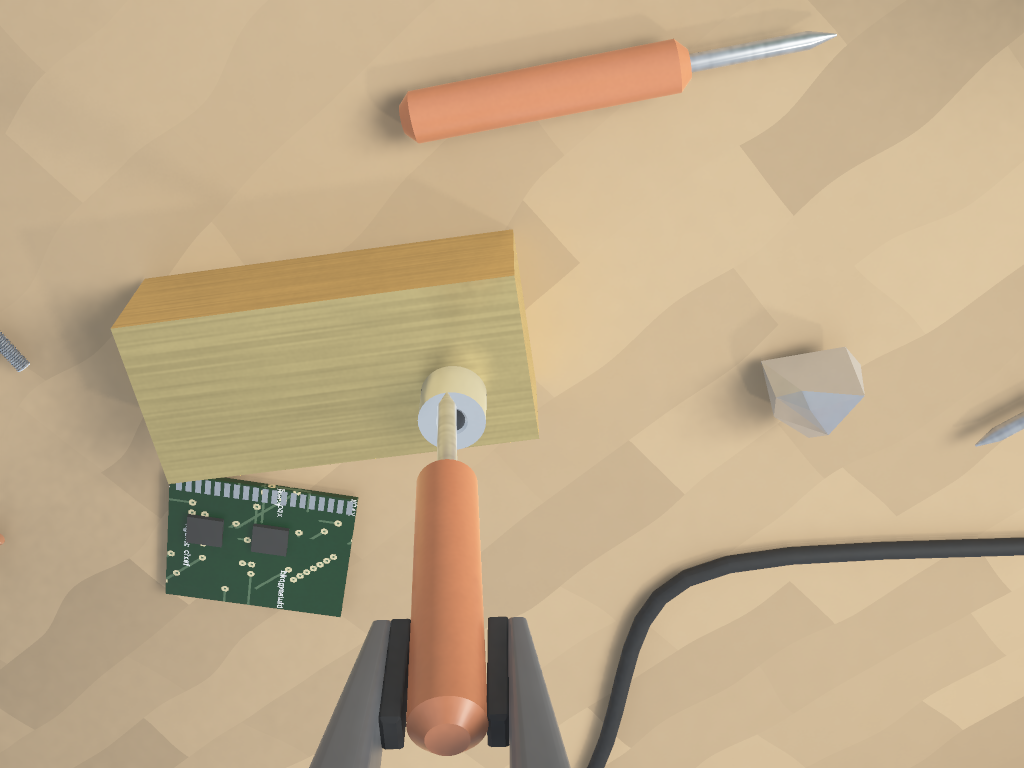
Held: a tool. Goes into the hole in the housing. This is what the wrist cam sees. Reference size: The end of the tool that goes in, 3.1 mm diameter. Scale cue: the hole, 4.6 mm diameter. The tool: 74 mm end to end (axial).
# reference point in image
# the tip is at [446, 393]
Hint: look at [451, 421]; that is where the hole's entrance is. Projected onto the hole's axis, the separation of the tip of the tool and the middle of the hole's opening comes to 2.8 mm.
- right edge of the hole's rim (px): [465, 422]
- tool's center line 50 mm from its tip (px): [447, 590]
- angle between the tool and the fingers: 3°
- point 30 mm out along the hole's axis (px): [443, 529]
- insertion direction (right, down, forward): [-0.01, -0.51, 0.86]
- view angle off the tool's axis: 30°
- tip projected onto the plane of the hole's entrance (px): [447, 384]
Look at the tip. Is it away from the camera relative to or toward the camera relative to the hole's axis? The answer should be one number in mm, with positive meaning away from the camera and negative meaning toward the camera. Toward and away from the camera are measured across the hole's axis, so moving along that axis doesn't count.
-7.3
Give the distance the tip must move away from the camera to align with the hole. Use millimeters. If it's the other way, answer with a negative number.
+7.3
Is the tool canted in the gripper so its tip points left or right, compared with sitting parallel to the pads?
left
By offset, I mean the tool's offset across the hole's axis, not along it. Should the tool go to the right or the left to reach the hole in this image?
The right
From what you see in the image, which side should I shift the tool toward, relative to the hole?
The right
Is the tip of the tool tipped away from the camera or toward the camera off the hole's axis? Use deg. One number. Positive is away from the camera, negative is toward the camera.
+1
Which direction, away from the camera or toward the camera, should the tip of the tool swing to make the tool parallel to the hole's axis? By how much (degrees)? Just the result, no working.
toward, 1°
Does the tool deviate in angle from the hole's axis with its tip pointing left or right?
left
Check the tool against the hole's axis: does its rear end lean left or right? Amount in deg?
right, 2°
